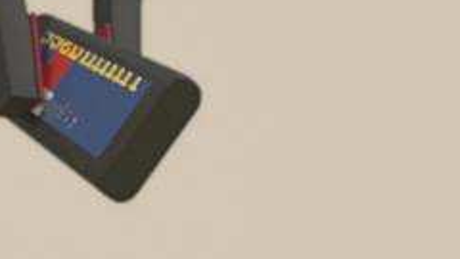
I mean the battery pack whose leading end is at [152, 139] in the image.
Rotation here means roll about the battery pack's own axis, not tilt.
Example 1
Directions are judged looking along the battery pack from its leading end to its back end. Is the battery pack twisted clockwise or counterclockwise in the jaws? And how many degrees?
28° clockwise

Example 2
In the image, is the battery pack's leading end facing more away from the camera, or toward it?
toward
